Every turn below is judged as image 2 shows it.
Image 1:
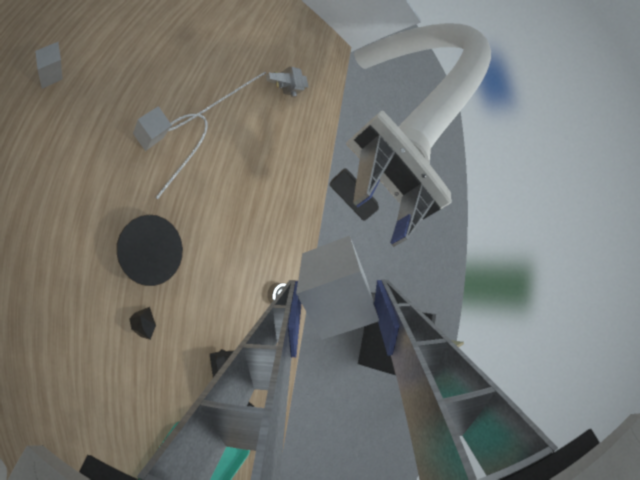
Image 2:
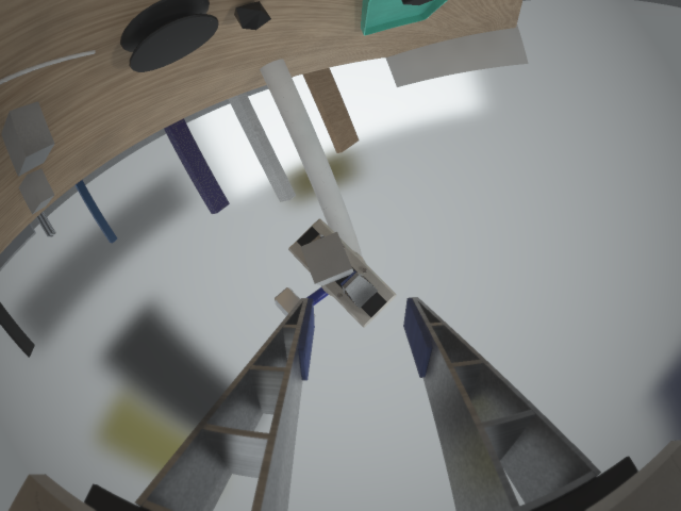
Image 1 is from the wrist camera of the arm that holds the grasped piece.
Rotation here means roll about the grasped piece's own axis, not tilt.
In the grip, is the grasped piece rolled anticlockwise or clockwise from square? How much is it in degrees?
22 degrees clockwise

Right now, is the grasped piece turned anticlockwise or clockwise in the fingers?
clockwise

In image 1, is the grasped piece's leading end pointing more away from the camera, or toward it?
away
